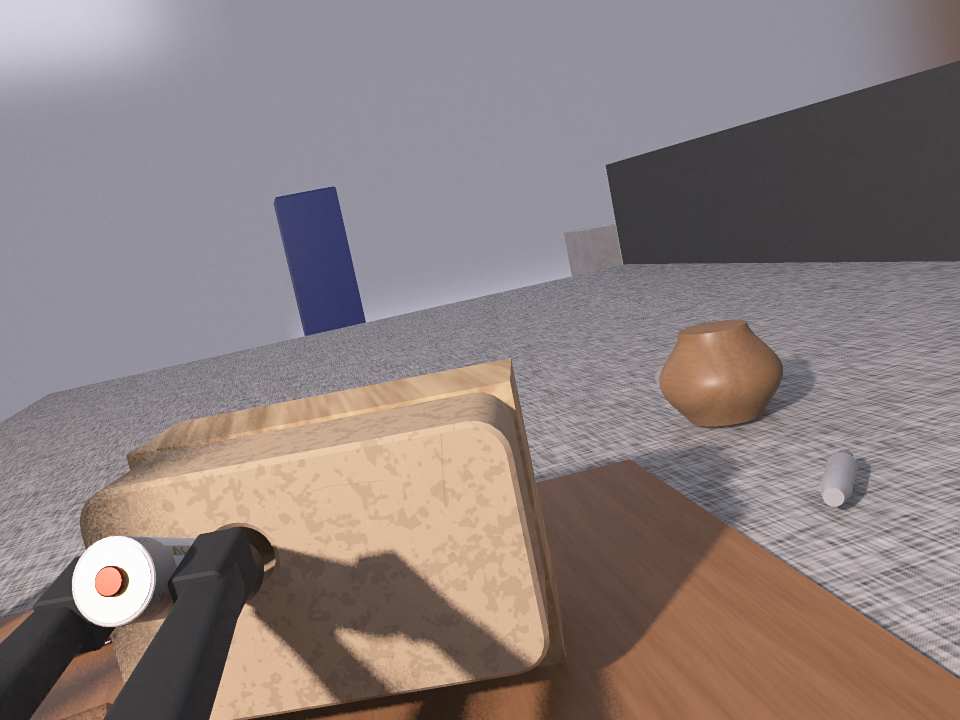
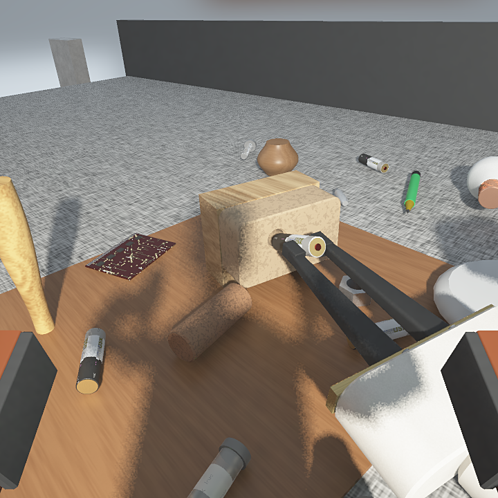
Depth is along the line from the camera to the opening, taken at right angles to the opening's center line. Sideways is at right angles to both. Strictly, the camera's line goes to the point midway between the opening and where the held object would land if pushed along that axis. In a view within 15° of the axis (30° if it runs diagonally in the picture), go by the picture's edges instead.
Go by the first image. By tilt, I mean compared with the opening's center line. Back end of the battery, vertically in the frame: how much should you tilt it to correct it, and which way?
21.3°, down

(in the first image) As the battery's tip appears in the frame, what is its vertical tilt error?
Tip tilted down

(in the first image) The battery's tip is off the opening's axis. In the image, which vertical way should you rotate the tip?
Up

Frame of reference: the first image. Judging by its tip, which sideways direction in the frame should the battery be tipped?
Left

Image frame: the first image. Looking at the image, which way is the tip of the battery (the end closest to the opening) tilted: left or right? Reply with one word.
right

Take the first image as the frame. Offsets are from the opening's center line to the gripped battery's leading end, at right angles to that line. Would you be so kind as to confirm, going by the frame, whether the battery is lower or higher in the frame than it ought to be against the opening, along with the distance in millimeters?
Lower, 1 mm
